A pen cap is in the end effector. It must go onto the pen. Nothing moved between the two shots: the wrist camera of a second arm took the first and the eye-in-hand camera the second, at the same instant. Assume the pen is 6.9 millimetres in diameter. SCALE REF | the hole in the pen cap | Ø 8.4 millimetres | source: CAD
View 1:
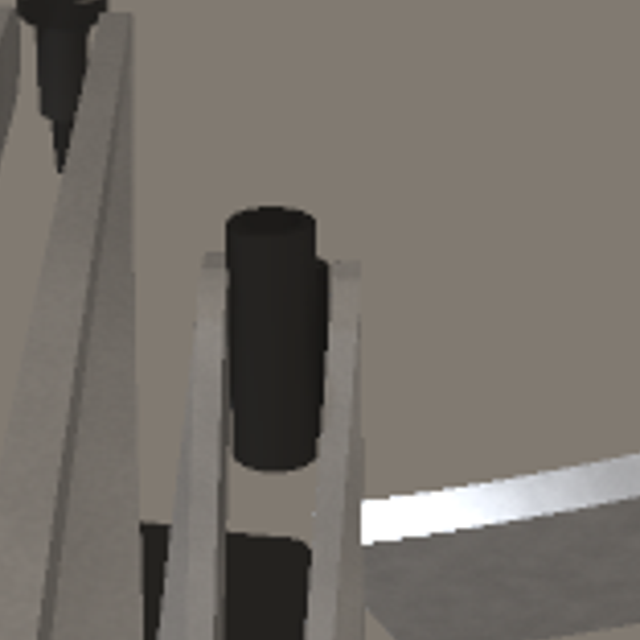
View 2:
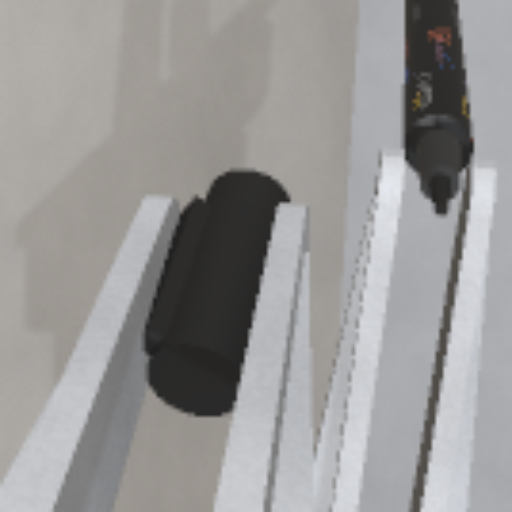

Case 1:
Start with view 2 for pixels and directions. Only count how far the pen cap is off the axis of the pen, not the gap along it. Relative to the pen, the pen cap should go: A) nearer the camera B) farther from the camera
B
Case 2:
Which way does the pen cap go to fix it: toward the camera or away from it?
Away from the camera, 1 mm.
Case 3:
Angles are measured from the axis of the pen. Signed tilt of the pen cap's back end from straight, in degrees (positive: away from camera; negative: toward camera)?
+11°
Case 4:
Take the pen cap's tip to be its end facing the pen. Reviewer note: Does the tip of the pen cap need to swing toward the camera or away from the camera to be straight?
The tip needs to swing 11° away from the camera.
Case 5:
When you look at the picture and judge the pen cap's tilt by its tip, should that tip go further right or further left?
The tip should go further left.
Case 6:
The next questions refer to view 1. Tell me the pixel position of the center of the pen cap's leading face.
(270, 221)
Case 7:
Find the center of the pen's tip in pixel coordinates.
(64, 170)
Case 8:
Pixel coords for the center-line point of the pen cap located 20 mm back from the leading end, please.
(273, 355)
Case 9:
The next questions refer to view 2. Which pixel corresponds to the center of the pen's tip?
(441, 210)
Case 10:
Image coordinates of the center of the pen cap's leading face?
(249, 203)
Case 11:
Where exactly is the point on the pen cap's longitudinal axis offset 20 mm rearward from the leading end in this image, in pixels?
(221, 296)
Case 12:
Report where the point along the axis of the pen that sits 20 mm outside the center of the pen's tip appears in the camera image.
(444, 278)
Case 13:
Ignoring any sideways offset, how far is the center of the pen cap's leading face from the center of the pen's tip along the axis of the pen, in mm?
7 mm
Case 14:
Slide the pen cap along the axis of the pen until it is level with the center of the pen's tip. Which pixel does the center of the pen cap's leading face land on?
(255, 182)
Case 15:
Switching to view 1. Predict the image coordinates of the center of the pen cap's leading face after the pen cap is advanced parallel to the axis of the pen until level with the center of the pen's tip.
(272, 178)
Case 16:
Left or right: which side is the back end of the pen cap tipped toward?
Right
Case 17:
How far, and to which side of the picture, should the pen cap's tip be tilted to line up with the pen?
3° to the right
